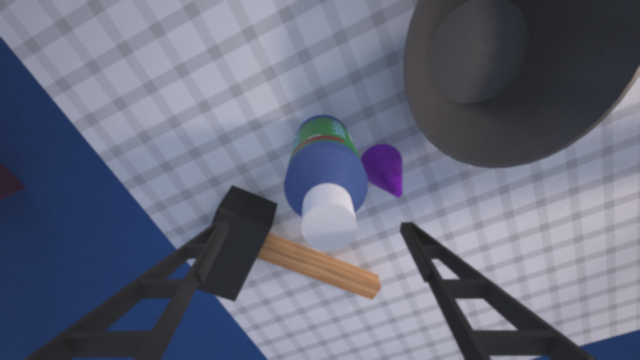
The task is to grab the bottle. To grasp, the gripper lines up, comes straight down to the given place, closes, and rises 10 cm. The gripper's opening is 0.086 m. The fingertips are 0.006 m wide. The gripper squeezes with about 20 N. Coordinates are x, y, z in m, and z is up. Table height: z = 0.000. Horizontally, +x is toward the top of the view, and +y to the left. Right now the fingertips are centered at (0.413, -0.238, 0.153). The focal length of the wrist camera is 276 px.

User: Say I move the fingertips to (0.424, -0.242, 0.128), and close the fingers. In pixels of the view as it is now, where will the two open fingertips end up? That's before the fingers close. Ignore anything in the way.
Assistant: (246, 185) and (397, 186)

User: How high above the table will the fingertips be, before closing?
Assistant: 0.128 m

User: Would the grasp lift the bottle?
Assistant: No

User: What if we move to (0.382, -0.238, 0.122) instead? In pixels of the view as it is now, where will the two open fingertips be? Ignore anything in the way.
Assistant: (249, 240) and (381, 241)

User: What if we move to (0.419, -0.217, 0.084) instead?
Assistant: (225, 166) and (345, 167)

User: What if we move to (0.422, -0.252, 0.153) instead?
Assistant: (255, 211) and (430, 212)

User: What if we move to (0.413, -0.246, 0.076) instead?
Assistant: (268, 168) and (381, 169)

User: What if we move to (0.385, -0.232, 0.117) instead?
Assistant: (240, 231) and (370, 232)

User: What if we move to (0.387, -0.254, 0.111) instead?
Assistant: (275, 223) and (401, 224)

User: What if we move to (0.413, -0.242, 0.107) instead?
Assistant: (255, 186) and (386, 187)
